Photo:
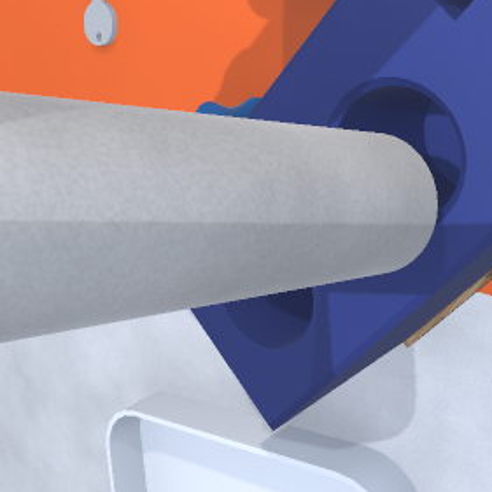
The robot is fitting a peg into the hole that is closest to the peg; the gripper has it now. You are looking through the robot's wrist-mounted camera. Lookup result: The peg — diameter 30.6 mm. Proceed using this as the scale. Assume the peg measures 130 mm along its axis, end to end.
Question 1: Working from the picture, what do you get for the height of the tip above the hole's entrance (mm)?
5.5 mm
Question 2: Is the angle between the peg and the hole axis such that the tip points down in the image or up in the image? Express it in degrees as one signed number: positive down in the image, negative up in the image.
+9
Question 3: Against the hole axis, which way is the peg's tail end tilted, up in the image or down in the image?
Up
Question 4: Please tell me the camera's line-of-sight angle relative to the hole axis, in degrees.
30°
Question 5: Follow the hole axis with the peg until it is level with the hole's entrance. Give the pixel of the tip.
(385, 198)
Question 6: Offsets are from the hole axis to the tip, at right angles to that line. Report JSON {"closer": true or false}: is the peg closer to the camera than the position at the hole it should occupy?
{"closer": false}
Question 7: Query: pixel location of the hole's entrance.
(389, 157)
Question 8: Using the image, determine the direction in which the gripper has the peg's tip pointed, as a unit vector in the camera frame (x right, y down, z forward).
[0.62, 0.03, 0.78]
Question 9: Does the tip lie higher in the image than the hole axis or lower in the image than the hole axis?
Lower
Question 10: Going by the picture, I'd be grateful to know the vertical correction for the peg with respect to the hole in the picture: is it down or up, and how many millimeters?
Up, 8.4 mm
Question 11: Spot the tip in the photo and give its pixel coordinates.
(372, 203)
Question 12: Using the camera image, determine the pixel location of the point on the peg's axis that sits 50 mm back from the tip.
(218, 208)
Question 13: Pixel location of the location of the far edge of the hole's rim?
(333, 176)
